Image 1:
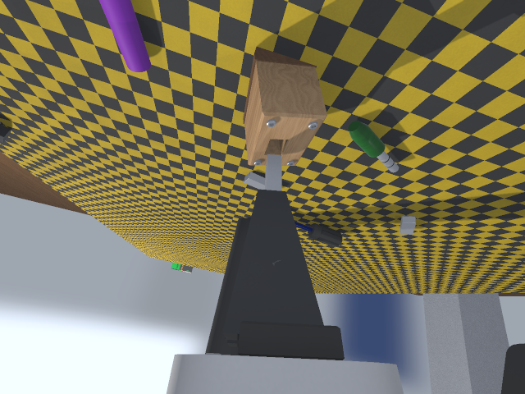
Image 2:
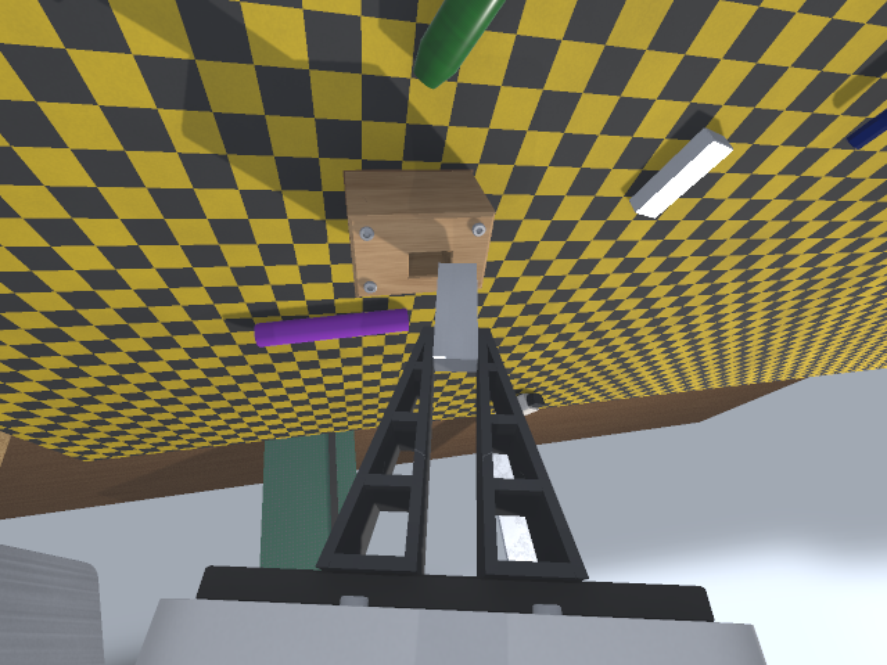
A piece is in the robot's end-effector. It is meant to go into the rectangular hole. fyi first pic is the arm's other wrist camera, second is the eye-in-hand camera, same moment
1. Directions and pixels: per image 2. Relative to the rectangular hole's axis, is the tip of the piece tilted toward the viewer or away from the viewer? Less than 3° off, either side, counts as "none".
Toward

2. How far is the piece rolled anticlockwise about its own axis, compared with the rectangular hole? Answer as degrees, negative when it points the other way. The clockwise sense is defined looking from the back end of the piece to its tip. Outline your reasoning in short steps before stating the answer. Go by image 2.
Across its tip, its midline runs from [440, 270] to [474, 270]
Matched to the rectangular hole, that would run from [440, 269] to [474, 272]
So it's rolled about 6° anticlockwise
=> 6

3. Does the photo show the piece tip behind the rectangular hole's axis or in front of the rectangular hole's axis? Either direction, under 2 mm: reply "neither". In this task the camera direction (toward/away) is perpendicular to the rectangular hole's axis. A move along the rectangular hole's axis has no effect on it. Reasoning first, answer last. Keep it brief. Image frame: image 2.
Image 2: tip at [457, 270], rectangular hole at [430, 264]
Image 1: tip at [273, 162], rectangular hole at [276, 147]
Let g be the gap along the axis, d the offset away from image 2's camera, and s the offset to the right in image 2
s ≈ 8.5 mm
In image 2 it looks 4.7 mm out along the axis: 0.59 g + 0.81 d - 0.04 s = 4.7
In image 1 it looks 8.1 mm out along the axis: 0.84 g + 0.01 d + 0.54 s = 8.1
Solving: g = 4.1 mm, d = 3.2 mm
=> Behind

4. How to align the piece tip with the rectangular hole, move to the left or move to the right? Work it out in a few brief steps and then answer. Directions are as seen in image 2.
Tip at [457, 270], rectangular hole at [430, 264]
Gap along the axis ≈ 4.2 mm
Pushed straight in, it lands at [454, 263]
Its miss has a component of 23.9 px to the right
Scale that way ≈ 2.8 px/mm
Offset = 23.9 / 2.8 = 8.5 mm
=> Left

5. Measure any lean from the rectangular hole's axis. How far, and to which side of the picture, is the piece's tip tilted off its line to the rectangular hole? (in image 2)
15° to the right

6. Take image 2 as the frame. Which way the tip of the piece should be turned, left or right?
It should be turned to the left.

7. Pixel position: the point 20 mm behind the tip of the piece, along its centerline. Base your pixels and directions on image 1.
[272, 188]

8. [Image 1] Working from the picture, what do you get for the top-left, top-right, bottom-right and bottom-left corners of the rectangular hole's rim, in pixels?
[270, 139], [288, 140], [281, 155], [265, 154]

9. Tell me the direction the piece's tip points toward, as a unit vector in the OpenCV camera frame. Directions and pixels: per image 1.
[0.04, -0.81, 0.59]

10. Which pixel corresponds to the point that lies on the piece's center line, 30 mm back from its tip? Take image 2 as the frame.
[455, 340]

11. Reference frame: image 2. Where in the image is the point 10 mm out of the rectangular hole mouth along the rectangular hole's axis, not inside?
[435, 281]

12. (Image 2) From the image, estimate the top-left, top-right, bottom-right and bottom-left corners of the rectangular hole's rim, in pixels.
[409, 254], [451, 252], [449, 275], [408, 277]

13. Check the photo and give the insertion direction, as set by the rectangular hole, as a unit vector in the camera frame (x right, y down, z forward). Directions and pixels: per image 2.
[-0.20, -0.69, 0.69]

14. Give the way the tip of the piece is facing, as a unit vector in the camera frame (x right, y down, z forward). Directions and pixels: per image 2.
[0.04, -0.81, 0.59]

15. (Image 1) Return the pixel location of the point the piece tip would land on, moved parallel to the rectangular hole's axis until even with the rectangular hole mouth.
[272, 156]
